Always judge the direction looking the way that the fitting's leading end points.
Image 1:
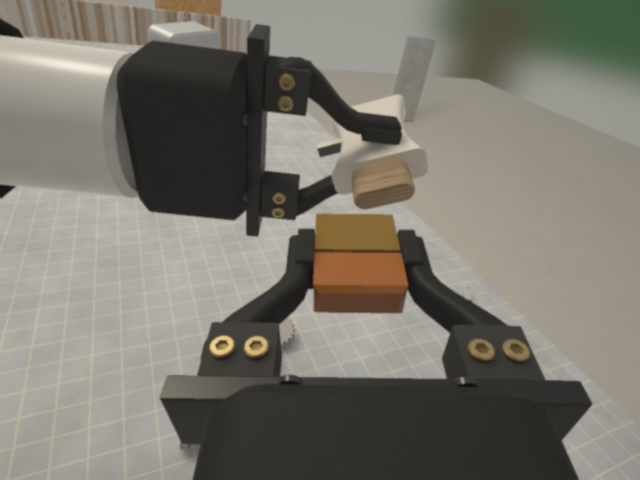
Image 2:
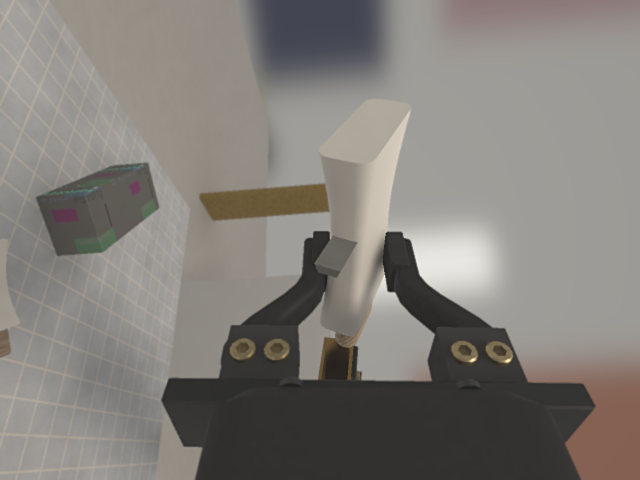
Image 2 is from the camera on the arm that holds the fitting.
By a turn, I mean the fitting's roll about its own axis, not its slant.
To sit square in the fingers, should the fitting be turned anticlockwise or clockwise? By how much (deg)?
22.9 degrees anticlockwise
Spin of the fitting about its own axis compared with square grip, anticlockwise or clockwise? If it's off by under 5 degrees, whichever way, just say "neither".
Clockwise
